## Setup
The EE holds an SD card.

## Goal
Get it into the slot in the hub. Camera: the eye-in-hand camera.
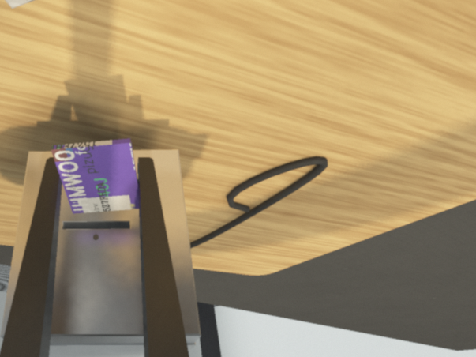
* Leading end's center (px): (107,208)
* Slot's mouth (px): (96,225)
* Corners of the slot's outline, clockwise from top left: (62,221), (129,221), (130,228), (62,229)
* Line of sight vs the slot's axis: 19.8°
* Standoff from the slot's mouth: 1.04 cm
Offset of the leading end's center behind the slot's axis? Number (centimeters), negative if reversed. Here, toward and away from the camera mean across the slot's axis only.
+0.12
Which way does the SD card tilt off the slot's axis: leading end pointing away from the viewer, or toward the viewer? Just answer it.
Toward
